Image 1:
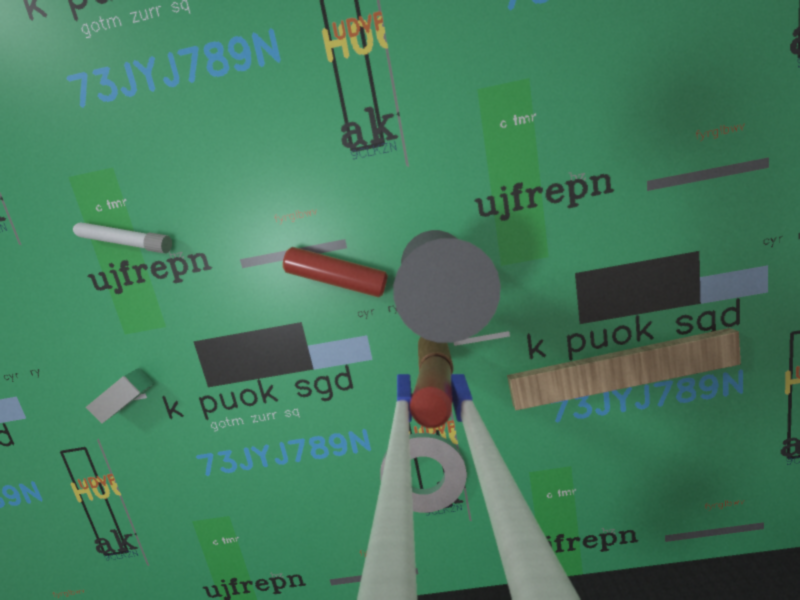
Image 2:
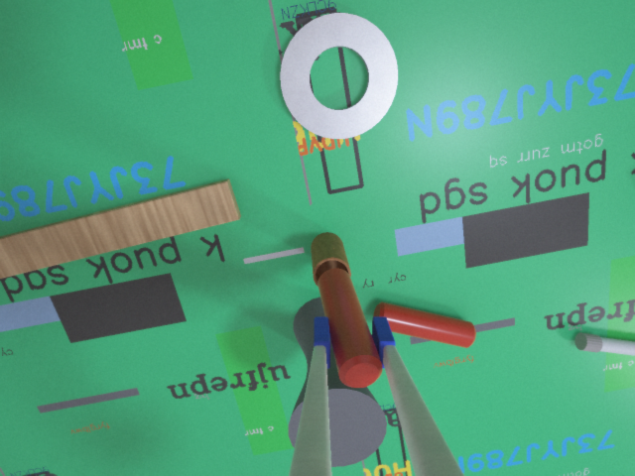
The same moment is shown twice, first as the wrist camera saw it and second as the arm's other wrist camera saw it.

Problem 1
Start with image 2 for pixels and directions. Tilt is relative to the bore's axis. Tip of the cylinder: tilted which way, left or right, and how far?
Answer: 4° to the left
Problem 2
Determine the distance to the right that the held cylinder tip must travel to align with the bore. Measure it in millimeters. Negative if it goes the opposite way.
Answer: -0.4
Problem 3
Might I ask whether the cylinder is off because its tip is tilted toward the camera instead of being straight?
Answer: Yes
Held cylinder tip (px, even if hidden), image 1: [435, 370]
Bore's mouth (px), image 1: [436, 368]
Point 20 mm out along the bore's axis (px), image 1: [438, 384]
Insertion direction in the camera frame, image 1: [0.03, -0.22, 0.97]
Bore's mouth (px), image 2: [332, 275]
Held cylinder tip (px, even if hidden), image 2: [333, 280]
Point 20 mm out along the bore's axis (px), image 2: [335, 293]
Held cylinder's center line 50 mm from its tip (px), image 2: [354, 351]
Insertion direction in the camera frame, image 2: [-0.04, -0.33, 0.94]
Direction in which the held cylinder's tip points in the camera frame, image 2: [-0.13, -0.48, 0.87]
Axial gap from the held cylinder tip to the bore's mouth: 4.1 mm
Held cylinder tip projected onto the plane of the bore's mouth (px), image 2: [333, 276]
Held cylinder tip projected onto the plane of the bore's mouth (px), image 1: [435, 367]
